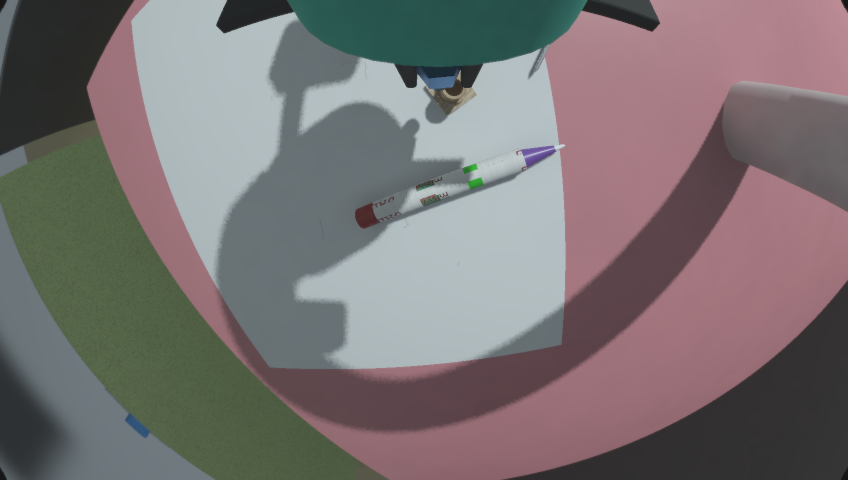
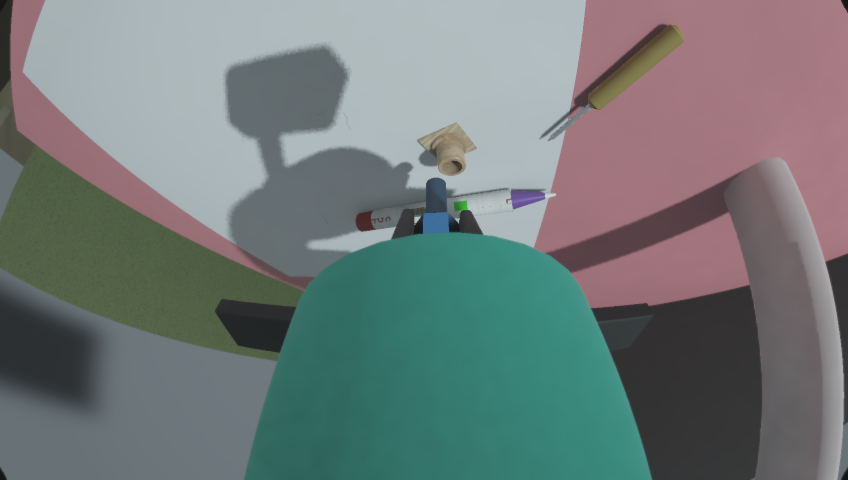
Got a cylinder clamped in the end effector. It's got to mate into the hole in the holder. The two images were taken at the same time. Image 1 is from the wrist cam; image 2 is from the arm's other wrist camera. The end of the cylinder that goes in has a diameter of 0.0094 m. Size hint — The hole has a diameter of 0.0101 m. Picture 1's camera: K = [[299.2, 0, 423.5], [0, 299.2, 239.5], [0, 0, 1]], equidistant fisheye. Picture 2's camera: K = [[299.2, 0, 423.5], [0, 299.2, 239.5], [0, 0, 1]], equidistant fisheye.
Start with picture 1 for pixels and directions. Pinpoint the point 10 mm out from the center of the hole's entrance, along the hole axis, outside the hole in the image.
(455,85)
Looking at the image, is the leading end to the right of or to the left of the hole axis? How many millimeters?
8.8 mm left
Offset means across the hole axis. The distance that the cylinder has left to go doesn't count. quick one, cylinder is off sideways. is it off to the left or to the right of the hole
to the left
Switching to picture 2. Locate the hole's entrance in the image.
(452,167)
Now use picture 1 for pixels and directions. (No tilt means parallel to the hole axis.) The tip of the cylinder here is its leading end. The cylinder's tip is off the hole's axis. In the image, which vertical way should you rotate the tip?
Up
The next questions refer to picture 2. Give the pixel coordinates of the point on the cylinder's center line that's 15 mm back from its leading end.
(436,209)
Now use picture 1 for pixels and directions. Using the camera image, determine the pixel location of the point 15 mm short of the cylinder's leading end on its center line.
(438,75)
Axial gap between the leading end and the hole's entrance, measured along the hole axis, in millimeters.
11.7 mm
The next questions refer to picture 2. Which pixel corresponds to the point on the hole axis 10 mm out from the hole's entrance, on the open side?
(454,183)
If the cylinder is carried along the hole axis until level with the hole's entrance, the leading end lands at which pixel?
(434,166)
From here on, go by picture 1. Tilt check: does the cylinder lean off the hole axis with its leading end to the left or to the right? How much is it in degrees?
3.1° right
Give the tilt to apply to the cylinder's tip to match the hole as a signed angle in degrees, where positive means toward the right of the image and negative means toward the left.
-3.1°
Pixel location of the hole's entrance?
(453,87)
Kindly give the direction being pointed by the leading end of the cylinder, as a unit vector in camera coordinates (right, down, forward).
[0.05, -0.28, 0.96]
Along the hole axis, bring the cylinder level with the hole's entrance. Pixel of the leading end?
(437,85)
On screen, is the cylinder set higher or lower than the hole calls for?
higher
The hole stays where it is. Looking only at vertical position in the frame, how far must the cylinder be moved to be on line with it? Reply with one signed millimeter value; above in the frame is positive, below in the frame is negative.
-1.1 mm
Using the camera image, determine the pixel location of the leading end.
(439,82)
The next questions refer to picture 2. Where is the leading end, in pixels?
(436,184)
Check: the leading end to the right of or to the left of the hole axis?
Left
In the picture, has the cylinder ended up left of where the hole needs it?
Yes
